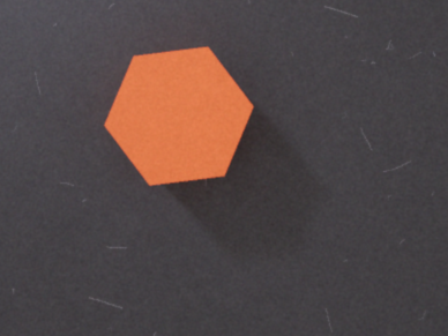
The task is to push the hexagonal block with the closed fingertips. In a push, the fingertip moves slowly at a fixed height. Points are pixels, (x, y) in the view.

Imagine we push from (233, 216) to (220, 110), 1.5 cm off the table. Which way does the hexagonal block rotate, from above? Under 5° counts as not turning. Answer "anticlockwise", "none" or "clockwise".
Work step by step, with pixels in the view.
In the view, it goes mostly up.
The center of mass is at (180, 116).
The push's line passes right of the center of mass.
Pushing up, right of the center of mass, turns it counterclockwise.
Answer: anticlockwise
